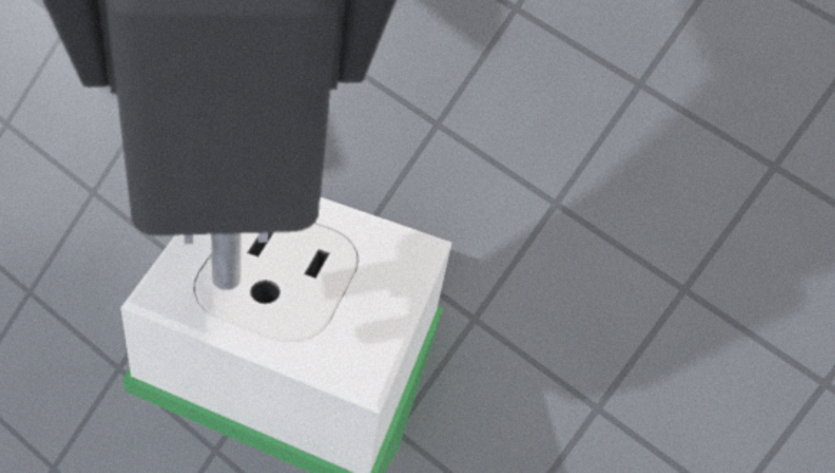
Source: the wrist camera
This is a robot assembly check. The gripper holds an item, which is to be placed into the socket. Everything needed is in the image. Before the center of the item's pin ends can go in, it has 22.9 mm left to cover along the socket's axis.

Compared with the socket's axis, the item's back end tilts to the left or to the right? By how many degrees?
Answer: 0 deg
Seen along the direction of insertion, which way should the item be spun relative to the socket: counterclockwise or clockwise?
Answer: It should be spun clockwise.
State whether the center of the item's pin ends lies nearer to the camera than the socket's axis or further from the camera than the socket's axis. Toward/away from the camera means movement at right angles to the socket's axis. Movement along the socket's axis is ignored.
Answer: nearer
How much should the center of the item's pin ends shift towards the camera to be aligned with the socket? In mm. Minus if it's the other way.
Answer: -15.2
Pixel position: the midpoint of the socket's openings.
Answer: (277, 270)
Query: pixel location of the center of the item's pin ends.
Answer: (226, 253)
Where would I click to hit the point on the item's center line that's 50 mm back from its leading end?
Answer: (223, 5)
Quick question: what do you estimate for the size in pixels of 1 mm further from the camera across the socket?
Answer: 3.9
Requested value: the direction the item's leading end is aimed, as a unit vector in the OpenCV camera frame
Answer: [-0.05, 0.75, 0.66]
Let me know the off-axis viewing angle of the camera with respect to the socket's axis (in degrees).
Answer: 40 deg
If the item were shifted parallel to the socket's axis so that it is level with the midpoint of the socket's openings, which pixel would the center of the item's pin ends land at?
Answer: (228, 334)
